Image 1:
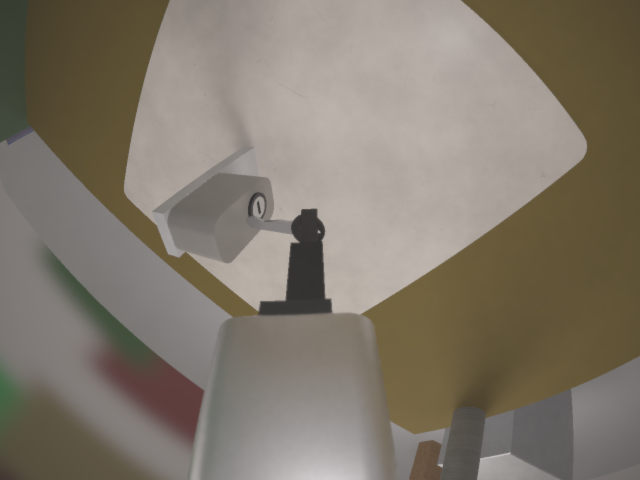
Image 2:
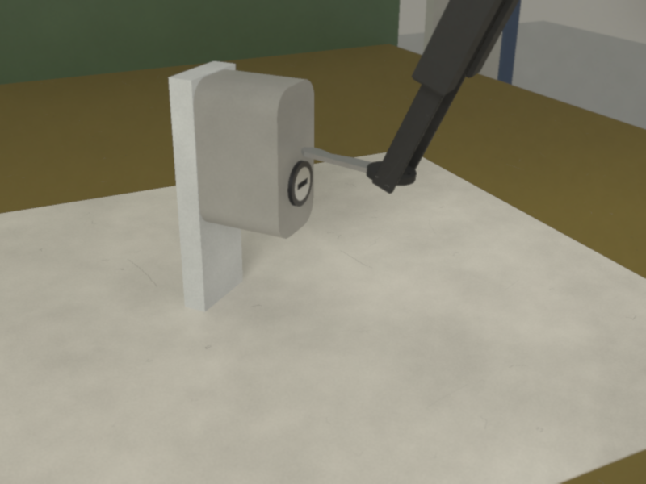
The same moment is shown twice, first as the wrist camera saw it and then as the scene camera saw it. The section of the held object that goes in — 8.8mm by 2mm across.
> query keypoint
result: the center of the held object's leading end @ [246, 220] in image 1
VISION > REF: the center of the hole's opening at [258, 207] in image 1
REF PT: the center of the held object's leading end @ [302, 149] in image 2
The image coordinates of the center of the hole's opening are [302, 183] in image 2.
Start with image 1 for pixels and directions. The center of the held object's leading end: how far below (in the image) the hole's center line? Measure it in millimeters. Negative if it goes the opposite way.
9.6

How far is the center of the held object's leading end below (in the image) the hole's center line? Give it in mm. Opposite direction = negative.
9.6

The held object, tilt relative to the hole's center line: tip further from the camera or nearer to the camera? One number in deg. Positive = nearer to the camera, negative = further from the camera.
5

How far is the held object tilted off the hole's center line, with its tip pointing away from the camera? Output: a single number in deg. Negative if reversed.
-5

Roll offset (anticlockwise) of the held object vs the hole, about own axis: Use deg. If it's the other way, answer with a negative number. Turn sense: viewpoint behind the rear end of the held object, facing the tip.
-2

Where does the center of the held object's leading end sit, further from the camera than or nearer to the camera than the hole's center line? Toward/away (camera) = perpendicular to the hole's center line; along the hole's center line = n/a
Nearer

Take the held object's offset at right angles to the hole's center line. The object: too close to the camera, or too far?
Too close

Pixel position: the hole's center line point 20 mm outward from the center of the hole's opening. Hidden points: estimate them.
[285, 212]

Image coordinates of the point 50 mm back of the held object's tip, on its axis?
[322, 232]

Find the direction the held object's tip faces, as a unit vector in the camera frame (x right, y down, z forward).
[-0.95, -0.15, 0.26]

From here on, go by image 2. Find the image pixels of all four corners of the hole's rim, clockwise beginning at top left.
[297, 184], [307, 177], [307, 183], [297, 190]

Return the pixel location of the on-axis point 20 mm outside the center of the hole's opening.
[344, 191]

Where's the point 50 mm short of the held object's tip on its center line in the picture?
[412, 178]

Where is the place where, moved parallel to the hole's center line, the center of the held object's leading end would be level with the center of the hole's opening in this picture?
[302, 149]

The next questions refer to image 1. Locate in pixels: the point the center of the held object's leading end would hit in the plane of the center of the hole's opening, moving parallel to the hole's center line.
[246, 220]

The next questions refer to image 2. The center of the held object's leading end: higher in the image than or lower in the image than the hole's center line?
Higher

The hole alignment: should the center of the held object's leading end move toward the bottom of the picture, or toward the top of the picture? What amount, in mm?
Down, 14.4 mm

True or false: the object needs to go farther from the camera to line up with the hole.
True
